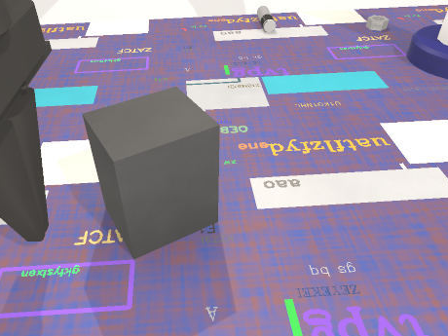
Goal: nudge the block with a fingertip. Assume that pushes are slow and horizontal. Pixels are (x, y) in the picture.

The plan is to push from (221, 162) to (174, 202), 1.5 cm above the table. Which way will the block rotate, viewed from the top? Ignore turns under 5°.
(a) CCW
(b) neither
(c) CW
c
